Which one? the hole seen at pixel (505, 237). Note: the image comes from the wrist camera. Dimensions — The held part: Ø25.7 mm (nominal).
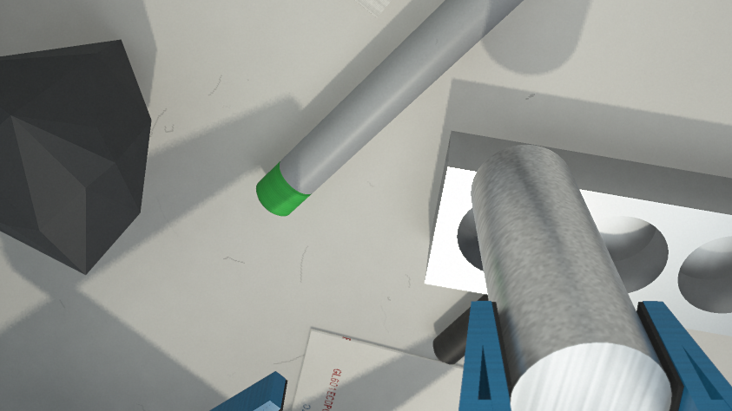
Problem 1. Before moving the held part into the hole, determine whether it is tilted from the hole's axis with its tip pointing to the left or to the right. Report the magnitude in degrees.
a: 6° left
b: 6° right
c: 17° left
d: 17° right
a
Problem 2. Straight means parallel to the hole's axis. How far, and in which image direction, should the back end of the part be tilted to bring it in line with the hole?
6° to the left
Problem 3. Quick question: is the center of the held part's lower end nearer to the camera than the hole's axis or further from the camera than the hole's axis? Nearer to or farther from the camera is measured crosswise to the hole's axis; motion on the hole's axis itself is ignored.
nearer
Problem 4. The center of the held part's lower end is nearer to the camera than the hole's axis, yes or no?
yes
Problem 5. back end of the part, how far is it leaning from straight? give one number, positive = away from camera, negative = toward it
-3°
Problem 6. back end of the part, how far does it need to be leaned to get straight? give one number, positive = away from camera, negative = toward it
+3°
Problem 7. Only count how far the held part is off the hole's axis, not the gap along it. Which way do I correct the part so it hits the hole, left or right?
left
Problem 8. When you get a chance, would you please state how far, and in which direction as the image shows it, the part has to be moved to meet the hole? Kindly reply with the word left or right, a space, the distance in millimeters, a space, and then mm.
left 5.0 mm
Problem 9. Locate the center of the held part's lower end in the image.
[522, 191]
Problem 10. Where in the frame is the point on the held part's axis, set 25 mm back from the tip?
[539, 245]
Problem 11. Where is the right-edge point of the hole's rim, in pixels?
[555, 235]
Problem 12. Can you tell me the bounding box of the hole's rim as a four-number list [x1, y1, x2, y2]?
[456, 196, 555, 276]
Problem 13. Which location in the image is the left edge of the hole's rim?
[457, 239]
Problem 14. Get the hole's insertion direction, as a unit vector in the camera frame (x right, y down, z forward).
[0.10, -0.51, 0.85]
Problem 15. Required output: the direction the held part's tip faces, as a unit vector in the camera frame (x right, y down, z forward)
[0.00, -0.45, 0.89]
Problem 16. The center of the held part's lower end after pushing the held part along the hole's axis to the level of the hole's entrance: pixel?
[519, 162]
